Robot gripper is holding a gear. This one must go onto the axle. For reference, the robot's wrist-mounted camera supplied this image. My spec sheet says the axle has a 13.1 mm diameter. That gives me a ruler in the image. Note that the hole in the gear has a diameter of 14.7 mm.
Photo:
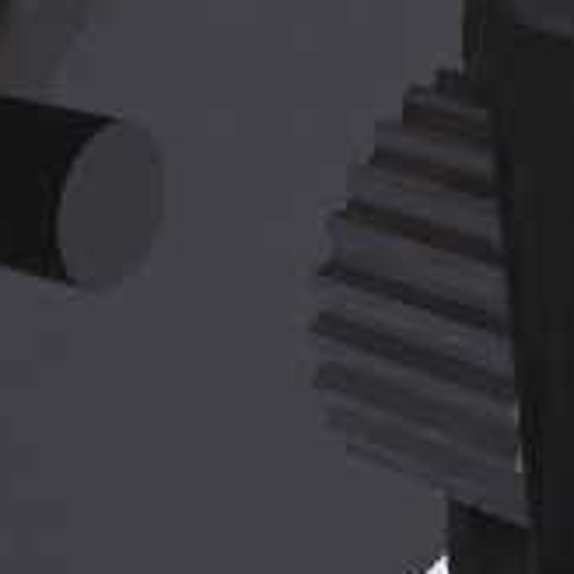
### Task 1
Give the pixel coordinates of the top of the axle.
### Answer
(113, 206)
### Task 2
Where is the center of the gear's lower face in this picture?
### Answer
(431, 264)
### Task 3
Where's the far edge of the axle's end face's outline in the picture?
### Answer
(162, 217)
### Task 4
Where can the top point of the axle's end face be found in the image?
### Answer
(134, 122)
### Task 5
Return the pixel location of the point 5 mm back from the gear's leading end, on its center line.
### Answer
(493, 283)
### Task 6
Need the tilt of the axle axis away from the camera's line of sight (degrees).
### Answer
53°
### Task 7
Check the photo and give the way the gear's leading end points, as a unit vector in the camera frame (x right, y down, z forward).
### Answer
[-0.77, -0.14, 0.62]
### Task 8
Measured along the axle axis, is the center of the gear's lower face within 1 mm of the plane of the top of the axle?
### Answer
No
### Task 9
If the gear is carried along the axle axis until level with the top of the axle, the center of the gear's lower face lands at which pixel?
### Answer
(124, 191)
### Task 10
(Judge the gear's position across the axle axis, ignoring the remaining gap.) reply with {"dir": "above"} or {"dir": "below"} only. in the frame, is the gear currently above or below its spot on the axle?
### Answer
{"dir": "above"}
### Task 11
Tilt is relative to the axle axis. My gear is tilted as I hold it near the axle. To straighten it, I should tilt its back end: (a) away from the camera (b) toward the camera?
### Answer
a
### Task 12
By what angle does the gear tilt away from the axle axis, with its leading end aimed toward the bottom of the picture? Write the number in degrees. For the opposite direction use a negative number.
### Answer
-4
